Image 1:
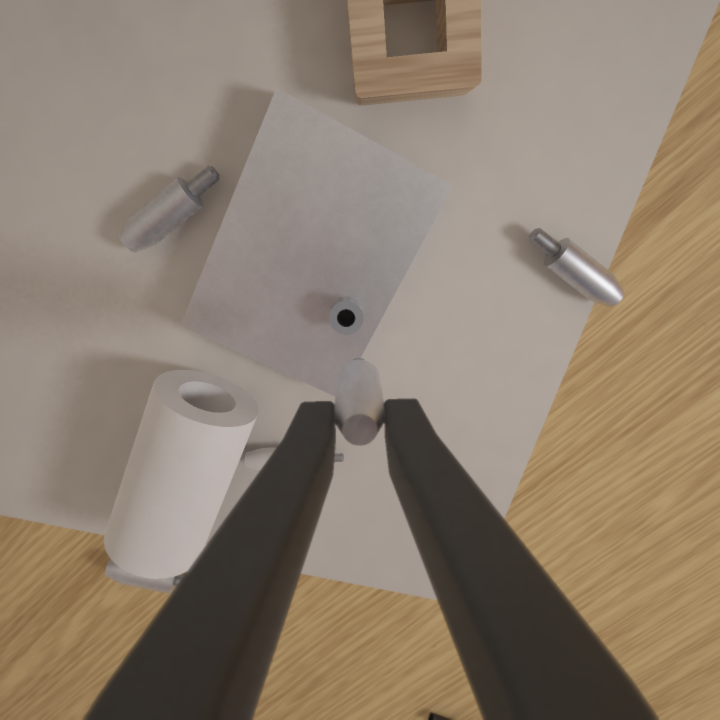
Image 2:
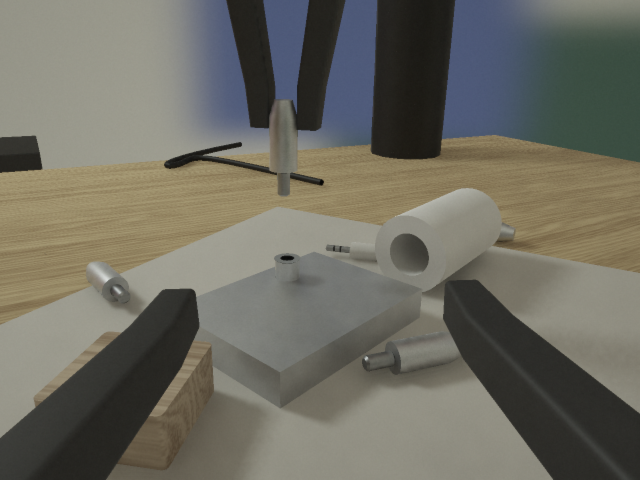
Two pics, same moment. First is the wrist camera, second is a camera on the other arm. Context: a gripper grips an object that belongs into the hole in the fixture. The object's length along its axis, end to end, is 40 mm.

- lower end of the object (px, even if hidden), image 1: (358, 365)
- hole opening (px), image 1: (346, 318)
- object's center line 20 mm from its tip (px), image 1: (359, 393)
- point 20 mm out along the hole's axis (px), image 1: (345, 335)
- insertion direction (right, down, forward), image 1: [-0.01, -0.34, 0.94]
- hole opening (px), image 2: (287, 258)
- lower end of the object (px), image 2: (283, 195)
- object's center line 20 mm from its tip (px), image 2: (283, 148)
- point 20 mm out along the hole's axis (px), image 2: (287, 213)
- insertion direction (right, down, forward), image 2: [-0.02, 0.94, 0.35]
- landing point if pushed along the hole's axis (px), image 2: (284, 251)
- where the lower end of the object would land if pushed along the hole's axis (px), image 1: (357, 339)

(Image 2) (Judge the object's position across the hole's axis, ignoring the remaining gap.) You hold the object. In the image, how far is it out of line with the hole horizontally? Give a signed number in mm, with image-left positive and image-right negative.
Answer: +1.4 mm

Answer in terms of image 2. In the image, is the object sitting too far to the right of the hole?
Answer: No

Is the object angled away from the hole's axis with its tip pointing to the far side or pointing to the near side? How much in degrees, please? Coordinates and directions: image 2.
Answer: 0°

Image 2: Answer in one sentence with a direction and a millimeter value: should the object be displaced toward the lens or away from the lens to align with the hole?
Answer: It should be displaced 8.1 mm toward the lens.

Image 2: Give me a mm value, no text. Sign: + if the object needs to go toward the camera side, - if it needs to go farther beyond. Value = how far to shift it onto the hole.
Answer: 8.1
